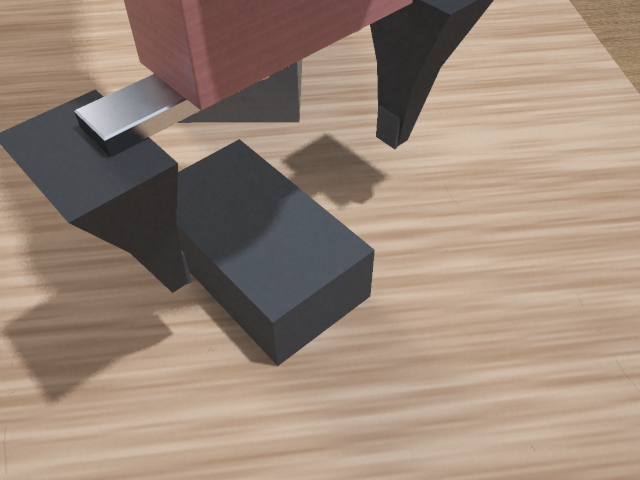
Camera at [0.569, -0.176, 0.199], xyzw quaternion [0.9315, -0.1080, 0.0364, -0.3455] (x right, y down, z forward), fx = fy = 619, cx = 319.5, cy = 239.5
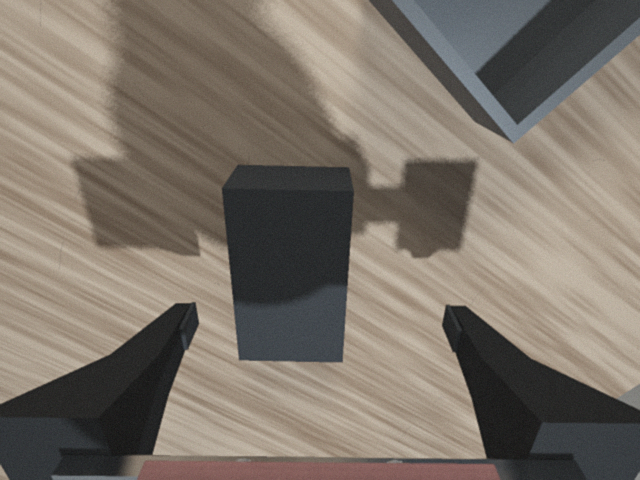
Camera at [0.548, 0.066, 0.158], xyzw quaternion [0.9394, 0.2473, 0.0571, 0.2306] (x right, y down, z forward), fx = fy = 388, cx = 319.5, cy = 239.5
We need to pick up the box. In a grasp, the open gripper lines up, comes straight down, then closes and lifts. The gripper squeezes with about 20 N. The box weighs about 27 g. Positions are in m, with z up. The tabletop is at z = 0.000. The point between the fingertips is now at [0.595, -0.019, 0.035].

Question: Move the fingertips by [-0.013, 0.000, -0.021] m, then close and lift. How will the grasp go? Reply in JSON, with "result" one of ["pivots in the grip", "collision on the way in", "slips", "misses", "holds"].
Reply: {"result": "holds"}

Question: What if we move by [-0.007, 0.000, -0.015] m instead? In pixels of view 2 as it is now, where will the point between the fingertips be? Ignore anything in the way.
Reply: [305, 285]

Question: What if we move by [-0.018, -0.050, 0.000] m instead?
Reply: [229, 376]

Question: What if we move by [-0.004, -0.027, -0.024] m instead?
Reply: [284, 318]

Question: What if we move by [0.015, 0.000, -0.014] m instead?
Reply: [351, 307]

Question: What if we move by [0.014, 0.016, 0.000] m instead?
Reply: [372, 299]

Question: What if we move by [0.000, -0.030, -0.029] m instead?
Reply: [290, 319]

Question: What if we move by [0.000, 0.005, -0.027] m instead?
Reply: [326, 268]
